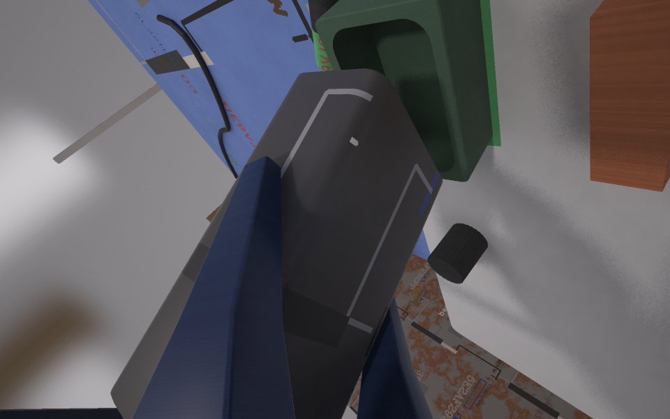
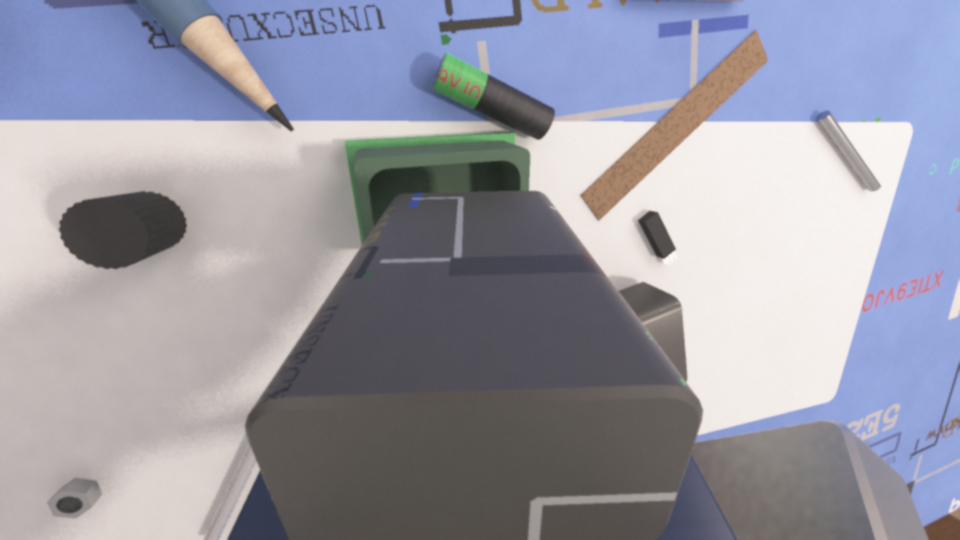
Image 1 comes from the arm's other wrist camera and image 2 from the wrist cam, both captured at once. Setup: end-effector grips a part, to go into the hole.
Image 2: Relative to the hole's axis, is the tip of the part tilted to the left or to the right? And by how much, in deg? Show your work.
Tip at (471, 236)
50 mm back along its center line: (473, 319)
If it were straight, that would be at (528, 314)
The difference has a component of 53.5 px to the left
At about 4.38 px/mm, that's 53.5 / 4.38 = 12.2 mm
Its back end leans asin(12.2 / 50) = 14° that way, so its tip points to the right
So: Right, 14°
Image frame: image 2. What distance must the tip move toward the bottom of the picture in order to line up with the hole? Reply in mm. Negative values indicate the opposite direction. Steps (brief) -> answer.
Tip at (471, 236), hole at (449, 210)
Gap along the axis ≈ 17.6 mm
Pushed straight in, it lands at (459, 219)
Its miss has a component of 9.9 px toward the bottom of the picture
Scale that way ≈ 2.54 px/mm
Offset = 9.9 / 2.54 = 3.9 mm
So: -3.9
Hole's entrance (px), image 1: (396, 107)
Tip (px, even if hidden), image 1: (376, 133)
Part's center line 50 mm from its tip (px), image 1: (300, 286)
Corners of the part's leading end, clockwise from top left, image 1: (295, 73), (383, 67), (444, 183), (373, 171)
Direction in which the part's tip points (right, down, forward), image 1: [0.44, -0.87, 0.23]
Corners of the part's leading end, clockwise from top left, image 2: (390, 196), (548, 192), (543, 271), (400, 275)
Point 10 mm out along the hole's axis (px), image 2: (455, 219)
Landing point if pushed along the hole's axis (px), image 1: (403, 98)
